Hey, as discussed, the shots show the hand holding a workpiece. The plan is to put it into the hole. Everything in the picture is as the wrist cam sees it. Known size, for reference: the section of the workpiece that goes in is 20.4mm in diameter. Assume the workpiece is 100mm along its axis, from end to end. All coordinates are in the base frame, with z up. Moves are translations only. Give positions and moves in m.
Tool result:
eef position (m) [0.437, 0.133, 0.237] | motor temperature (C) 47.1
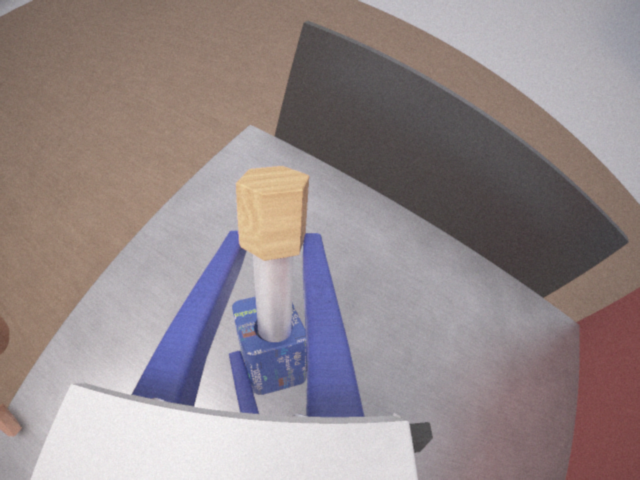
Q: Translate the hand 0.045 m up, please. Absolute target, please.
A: [0.437, 0.133, 0.282]
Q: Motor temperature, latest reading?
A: 47.1 C
